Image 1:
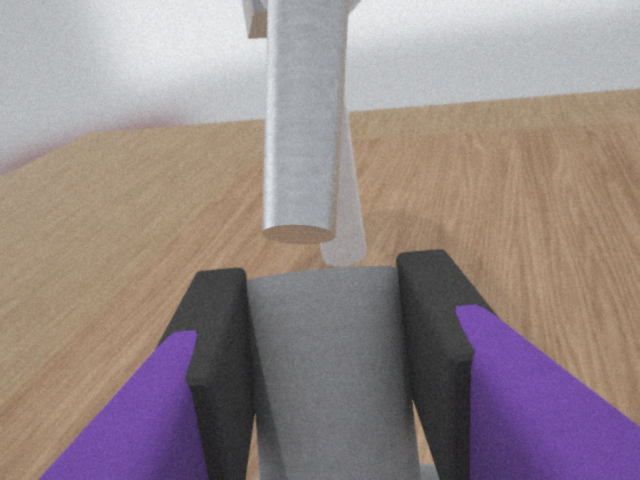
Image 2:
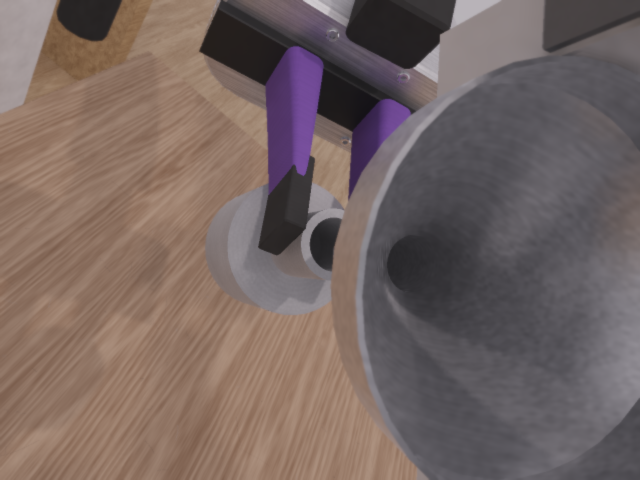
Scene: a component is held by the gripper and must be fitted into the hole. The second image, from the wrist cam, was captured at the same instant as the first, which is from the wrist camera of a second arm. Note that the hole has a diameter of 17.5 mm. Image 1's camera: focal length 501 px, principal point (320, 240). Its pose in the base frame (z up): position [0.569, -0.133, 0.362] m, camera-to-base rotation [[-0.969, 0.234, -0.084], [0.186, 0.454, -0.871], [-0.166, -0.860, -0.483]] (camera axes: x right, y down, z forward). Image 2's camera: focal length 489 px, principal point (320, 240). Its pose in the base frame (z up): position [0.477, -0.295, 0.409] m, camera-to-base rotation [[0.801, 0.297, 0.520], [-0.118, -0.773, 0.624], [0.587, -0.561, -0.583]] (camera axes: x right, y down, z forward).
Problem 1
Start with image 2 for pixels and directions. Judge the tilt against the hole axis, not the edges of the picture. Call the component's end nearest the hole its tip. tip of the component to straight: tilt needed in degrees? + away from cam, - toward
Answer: -8.7°

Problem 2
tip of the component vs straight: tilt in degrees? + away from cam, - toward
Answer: +8.7°

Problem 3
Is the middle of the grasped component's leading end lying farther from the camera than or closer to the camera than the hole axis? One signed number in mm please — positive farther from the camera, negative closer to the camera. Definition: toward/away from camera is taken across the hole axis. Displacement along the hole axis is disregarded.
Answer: 2

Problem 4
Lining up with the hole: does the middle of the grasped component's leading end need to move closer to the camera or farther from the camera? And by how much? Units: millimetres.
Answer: 2 mm closer

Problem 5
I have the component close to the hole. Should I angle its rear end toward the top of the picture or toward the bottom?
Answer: Top

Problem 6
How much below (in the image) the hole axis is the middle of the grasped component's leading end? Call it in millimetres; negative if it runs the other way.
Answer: 3

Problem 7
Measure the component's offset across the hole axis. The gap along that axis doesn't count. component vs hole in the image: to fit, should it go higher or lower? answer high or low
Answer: high

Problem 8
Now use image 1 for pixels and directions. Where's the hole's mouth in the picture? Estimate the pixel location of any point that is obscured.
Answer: (321, 275)

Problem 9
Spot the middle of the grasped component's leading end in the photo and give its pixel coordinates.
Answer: (298, 235)

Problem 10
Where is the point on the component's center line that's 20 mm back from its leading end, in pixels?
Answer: (303, 122)

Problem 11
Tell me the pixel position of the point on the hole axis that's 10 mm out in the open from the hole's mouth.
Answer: (316, 212)

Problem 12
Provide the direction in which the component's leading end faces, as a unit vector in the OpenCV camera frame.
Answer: [-0.03, 0.97, -0.25]

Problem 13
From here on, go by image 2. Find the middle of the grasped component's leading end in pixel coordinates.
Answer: (351, 253)

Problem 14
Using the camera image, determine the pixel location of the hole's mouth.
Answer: (334, 244)

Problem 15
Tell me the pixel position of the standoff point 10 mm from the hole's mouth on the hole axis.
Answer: (349, 243)

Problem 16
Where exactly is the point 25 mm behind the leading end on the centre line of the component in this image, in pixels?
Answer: (382, 258)

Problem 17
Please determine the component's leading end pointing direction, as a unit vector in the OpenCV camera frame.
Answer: [-0.27, -0.03, 0.96]

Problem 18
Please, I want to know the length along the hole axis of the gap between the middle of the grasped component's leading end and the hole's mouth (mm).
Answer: 7

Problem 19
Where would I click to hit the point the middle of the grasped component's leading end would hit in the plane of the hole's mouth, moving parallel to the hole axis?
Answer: (340, 253)

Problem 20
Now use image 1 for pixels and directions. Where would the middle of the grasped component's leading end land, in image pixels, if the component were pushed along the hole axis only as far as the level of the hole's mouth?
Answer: (302, 278)

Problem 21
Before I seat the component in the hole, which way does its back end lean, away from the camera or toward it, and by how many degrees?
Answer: Away from the camera, by 6.2 degrees.

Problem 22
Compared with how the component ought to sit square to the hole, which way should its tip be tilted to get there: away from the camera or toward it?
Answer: Away from the camera

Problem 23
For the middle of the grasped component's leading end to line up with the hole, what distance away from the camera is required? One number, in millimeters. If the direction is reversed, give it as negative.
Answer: -2

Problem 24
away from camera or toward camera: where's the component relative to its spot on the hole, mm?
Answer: away from camera, 2 mm
